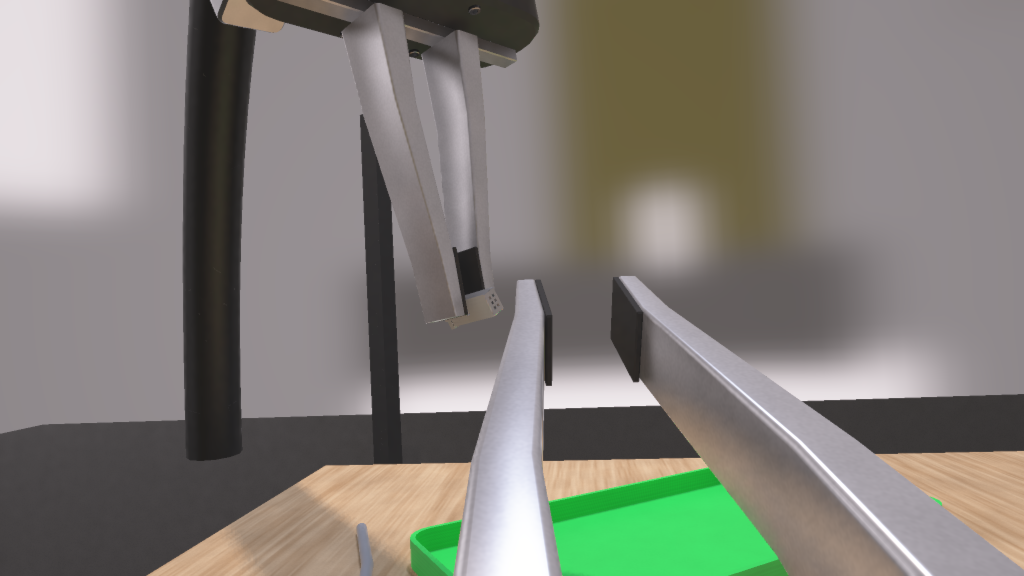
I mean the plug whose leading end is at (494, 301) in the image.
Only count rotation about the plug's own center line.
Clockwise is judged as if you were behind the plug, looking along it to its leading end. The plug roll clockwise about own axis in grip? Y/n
Yes
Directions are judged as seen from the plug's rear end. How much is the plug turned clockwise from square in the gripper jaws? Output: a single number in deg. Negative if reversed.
23.0
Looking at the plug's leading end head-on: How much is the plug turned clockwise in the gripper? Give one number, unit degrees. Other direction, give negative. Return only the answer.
-23.0
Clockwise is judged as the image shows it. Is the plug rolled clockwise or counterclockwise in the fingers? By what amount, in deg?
23.0° counterclockwise
